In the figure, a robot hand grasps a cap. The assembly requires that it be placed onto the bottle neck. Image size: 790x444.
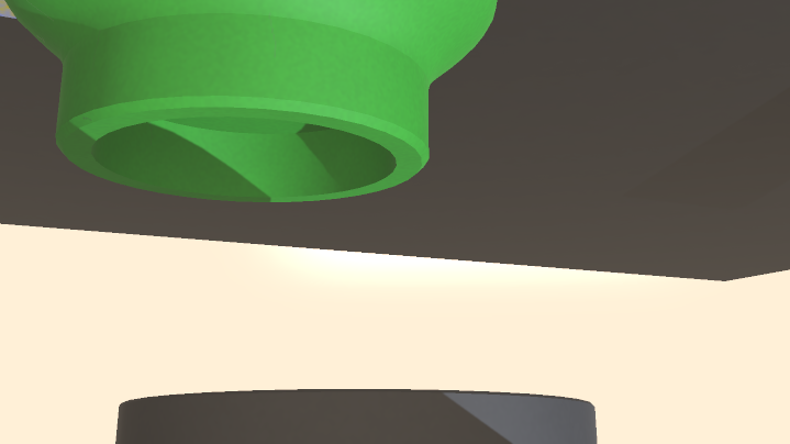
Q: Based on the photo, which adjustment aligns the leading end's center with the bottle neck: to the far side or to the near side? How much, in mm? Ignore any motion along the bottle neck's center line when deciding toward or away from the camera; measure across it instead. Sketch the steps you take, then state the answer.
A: Leading end at (359, 407), bottle neck at (247, 163)
Gap along the axis ≈ 34.7 mm
Pushed straight on, it lands at (362, 141)
Its miss has a component of 24.7 px to the near side
Scale that way ≈ 1.94 px/mm
Offset = 24.7 / 1.94 = 12.7 mm
=> 12.7 mm to the far side

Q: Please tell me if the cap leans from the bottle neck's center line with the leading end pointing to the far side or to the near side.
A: Far side

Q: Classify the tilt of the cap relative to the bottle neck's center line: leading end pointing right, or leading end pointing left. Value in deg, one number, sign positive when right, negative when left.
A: 0

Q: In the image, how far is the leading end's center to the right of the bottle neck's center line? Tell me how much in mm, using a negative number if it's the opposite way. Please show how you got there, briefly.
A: Leading end at (359, 407), bottle neck at (247, 163)
Gap along the axis ≈ 34.7 mm
Pushed straight on, it lands at (362, 141)
Its miss has a component of 114.2 px right
Scale that way ≈ 7.13 px/mm
Offset = 114.2 / 7.13 = 16.0 mm
=> 16.0
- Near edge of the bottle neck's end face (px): (237, 107)
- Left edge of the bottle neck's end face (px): (67, 158)
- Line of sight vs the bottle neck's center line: 75°
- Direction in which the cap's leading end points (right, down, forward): [0.00, -0.95, 0.33]
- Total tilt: 3°
